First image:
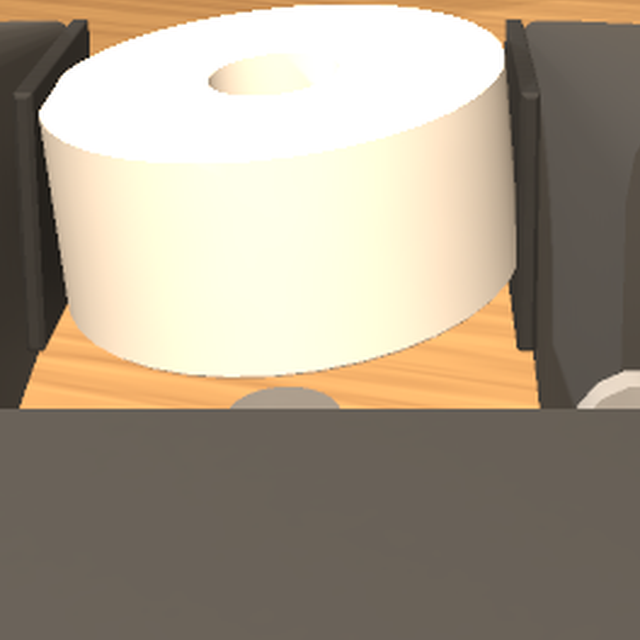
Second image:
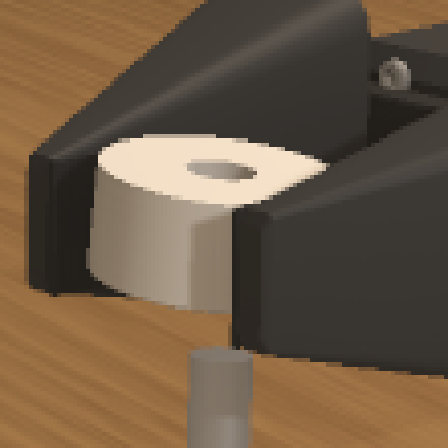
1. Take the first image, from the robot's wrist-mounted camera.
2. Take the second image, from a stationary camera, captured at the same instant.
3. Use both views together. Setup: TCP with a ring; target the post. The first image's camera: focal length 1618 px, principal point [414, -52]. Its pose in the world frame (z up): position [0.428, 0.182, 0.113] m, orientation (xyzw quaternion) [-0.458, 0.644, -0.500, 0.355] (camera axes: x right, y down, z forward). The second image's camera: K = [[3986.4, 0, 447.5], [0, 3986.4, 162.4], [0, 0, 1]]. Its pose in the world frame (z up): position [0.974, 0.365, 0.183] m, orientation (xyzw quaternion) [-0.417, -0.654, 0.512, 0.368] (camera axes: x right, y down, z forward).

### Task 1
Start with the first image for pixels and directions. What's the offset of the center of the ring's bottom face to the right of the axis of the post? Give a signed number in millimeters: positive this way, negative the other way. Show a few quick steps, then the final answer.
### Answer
Lower end at [296, 265], post at [283, 415]
Gap along the axis ≈ 10.5 mm
Pushed straight on, it lands at [298, 401]
Its miss has a component of 15.2 px right
Scale that way ≈ 14.25 px/mm
Offset = 15.2 / 14.25 = 1.1 mm
=> 1.1
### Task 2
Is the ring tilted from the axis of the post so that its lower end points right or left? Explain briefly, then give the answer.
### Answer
Lower end at [296, 265]
10 mm back along its center line: [280, 130]
If it were straight, that would be at [293, 129]
The difference has a component of 13.2 px left
At about 14.78 px/mm, that's 13.2 / 14.78 = 0.9 mm
Its upper end leans asin(0.9 / 10) = 5° that way, so its lower end points right
=> right
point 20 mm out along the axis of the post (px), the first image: [277, 146]
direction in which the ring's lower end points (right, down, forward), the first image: [0.09, 0.96, 0.25]
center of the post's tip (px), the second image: [221, 355]
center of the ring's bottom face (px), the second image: [209, 276]
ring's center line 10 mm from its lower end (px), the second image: [217, 200]
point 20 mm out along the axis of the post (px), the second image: [228, 202]
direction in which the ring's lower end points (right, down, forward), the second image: [-0.12, 0.96, 0.26]
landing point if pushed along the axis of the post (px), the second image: [206, 356]
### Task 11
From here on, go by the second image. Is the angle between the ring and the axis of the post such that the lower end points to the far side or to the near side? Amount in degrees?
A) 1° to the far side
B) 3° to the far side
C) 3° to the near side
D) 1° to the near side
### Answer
B
